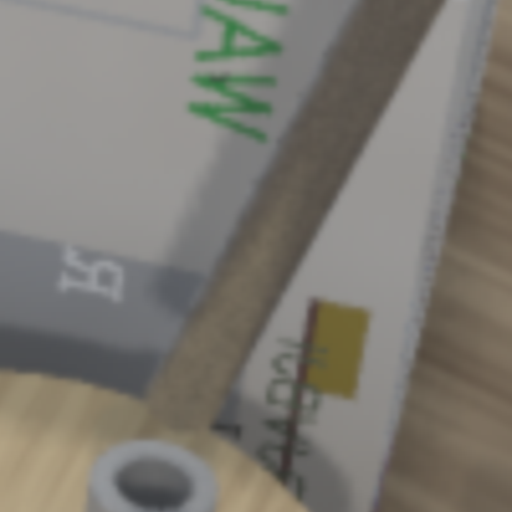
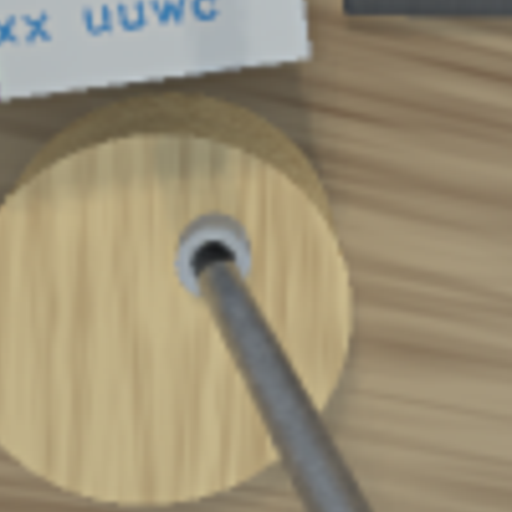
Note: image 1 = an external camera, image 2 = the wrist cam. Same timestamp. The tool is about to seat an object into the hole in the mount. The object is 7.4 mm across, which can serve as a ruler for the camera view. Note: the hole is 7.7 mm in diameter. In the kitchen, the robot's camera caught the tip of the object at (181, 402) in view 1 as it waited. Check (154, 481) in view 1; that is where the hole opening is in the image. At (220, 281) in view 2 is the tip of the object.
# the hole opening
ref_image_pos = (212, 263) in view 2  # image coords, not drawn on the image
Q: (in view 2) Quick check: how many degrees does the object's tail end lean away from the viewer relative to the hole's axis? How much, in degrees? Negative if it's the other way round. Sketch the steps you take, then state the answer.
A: Tip at (220, 281)
50 mm back along its center line: (306, 448)
If it were straight, that would be at (214, 403)
The difference has a component of 53.6 px away from the viewer
At about 7.25 px/mm, that's 53.6 / 7.25 = 7.4 mm
Its tail end leans asin(7.4 / 50) = 9° that way, so its tip points toward the viewer
So: 9
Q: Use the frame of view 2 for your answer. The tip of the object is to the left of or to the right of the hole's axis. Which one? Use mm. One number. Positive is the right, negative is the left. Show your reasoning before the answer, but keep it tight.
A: Tip at (220, 281), hole at (212, 263)
Gap along the axis ≈ 10.9 mm
Pushed straight in, it lands at (220, 261)
Its miss has a component of 7.8 px to the right
Scale that way ≈ 5.83 px/mm
Offset = 7.8 / 5.83 = 1.3 mm
So: 1.3
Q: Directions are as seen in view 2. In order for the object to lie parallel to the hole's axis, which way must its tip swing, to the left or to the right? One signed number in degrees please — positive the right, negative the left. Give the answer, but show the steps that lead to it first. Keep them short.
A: Tip at (220, 281)
50 mm back along its center line: (306, 448)
If it were straight, that would be at (214, 403)
The difference has a component of 94.8 px to the right
At about 7.67 px/mm, that's 94.8 / 7.67 = 12.4 mm
Its tail end leans asin(12.4 / 50) = 14° that way, so its tip points to the left
So: 14
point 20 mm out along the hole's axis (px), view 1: (178, 330)
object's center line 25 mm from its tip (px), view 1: (258, 259)
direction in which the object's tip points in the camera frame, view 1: [-0.17, 0.59, 0.79]
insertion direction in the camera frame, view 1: [-0.02, 0.78, 0.62]
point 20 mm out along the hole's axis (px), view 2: (210, 301)
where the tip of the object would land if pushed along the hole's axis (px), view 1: (168, 483)
